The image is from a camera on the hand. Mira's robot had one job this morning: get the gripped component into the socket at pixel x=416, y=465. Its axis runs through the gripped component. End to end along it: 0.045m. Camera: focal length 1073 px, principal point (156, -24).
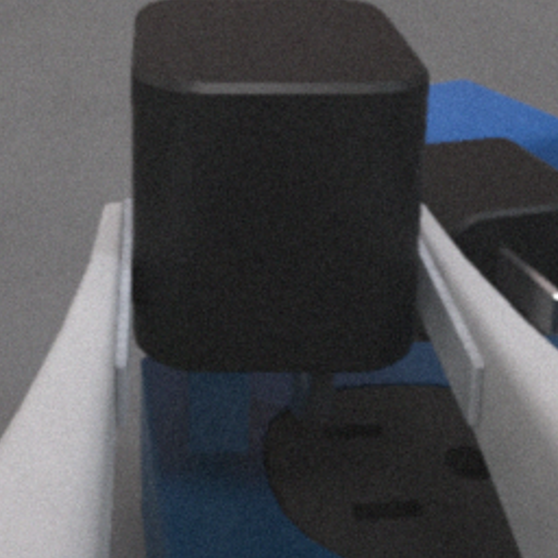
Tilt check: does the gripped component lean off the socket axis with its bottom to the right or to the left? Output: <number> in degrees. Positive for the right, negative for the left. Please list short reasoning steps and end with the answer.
Bottom at (260, 413)
30 mm back along its center line: (266, 167)
If it were straight, that would be at (264, 165)
The difference has a component of 2.3 px to the right
At about 9.37 px/mm, that's 2.3 / 9.37 = 0.2 mm
Its back end leans asin(0.2 / 30) = 0° that way
So: 0
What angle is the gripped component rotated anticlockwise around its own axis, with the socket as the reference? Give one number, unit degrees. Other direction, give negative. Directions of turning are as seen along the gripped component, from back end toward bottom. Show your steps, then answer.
Across its bottom, its midline runs from (187, 413) to (332, 413)
Matched to the socket, that would run from (188, 417) to (331, 409)
So it's rolled about 5° clockwise
So: -5
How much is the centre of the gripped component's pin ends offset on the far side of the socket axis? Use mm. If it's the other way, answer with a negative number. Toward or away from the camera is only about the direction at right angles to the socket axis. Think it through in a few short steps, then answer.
Bottom at (260, 413), socket at (416, 465)
Gap along the axis ≈ 2.0 mm
Pushed straight in, it lands at (259, 429)
Its miss has a component of 19.0 px further from the camera
Scale that way ≈ 5.73 px/mm
Offset = 19.0 / 5.73 = 3.3 mm
So: 3.3
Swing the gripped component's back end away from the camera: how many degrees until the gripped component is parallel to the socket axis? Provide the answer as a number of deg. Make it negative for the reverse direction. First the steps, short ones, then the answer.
Bottom at (260, 413)
30 mm back along its center line: (266, 167)
If it were straight, that would be at (264, 165)
The difference has a component of 2.1 px nearer to the camera
At about 3.68 px/mm, that's 2.1 / 3.68 = 0.6 mm
Its back end leans asin(0.6 / 30) = 1° that way, so its bottom points further from the camera
So: 1
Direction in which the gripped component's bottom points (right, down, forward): [0.00, 0.97, 0.24]
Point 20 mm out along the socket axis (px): (425, 297)
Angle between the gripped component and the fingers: 90 deg
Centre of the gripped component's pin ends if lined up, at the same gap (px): (417, 449)
